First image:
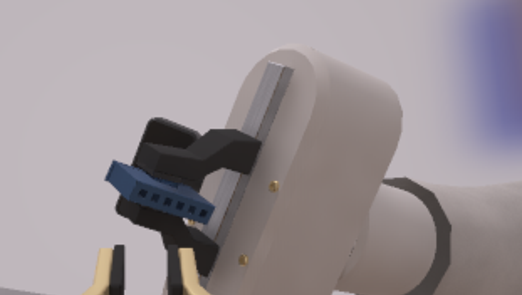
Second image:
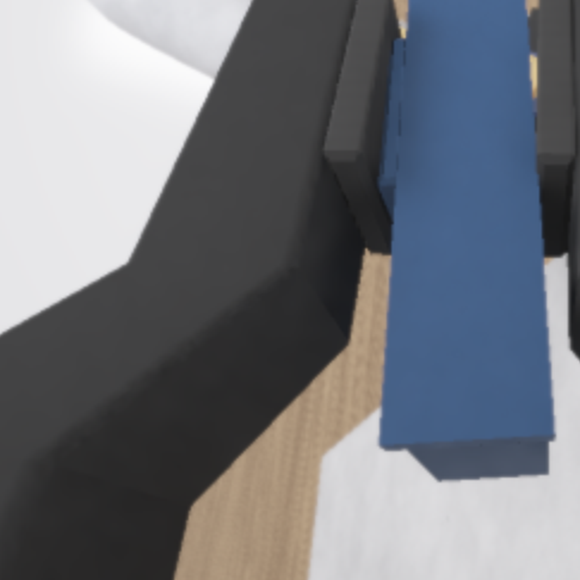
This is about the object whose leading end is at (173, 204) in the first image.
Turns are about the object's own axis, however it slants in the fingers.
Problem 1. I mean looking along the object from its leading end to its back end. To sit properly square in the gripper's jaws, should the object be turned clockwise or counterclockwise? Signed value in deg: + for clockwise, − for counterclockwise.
-4.1

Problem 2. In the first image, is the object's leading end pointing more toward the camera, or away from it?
Toward

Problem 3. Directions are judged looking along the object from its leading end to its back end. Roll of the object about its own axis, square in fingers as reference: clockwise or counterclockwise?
Clockwise

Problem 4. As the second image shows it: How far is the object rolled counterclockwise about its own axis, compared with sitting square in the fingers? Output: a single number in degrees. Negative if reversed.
+4.1

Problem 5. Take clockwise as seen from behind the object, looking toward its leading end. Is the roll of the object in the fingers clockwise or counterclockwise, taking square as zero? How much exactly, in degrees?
Counterclockwise, 4.1 degrees
